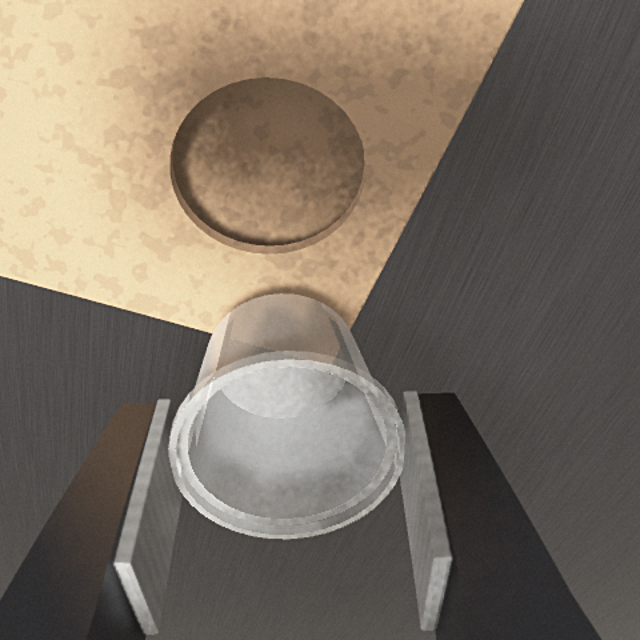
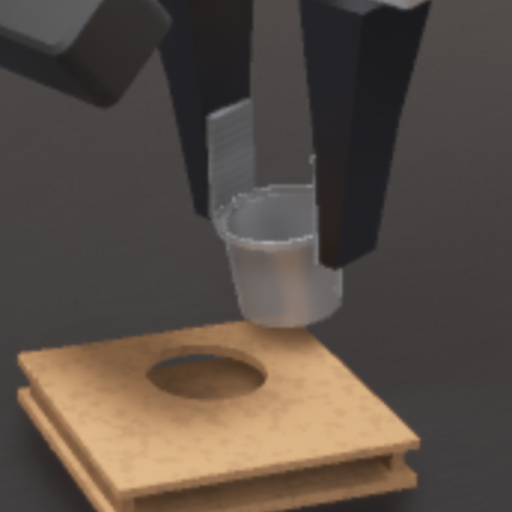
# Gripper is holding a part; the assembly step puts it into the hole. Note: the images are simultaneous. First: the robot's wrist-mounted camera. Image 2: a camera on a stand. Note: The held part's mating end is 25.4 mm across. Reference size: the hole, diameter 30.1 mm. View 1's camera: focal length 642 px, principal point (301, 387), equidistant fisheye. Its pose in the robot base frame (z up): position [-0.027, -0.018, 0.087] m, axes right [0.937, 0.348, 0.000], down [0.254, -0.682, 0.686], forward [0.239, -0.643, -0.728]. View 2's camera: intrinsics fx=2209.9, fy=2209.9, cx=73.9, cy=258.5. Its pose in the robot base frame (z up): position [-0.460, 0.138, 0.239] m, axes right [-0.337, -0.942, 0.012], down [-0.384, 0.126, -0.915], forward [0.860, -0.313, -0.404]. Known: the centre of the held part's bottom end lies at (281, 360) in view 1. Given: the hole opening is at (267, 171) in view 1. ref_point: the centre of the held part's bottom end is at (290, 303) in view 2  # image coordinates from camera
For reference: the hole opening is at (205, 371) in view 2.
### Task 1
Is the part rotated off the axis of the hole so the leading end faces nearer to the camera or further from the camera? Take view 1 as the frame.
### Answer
further
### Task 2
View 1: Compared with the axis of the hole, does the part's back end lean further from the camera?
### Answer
no
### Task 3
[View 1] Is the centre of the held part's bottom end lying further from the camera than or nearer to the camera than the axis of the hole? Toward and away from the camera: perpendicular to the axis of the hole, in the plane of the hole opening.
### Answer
further
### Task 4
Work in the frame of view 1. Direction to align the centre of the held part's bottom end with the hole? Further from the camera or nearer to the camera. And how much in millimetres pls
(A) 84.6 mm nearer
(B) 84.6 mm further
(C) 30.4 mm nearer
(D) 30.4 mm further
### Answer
C
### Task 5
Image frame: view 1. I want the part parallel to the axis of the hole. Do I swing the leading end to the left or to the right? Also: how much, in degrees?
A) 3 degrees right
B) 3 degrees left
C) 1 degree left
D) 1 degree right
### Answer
A
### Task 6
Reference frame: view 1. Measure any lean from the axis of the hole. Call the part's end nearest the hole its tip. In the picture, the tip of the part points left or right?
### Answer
left
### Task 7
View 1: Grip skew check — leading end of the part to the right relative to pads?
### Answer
no
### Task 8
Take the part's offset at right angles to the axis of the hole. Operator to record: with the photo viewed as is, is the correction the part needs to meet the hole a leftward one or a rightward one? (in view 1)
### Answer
Leftward
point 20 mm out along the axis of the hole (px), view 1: (260, 235)
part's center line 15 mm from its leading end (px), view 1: (285, 415)
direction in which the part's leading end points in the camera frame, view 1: [-0.06, -0.58, 0.81]
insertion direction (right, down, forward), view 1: [0.00, -0.69, 0.73]
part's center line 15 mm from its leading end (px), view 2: (285, 249)
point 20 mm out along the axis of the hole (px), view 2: (208, 297)
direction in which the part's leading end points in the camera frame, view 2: [0.13, 0.89, 0.44]
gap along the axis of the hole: 8.9 mm
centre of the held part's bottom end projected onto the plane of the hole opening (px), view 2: (289, 334)
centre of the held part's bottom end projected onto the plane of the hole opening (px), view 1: (282, 328)
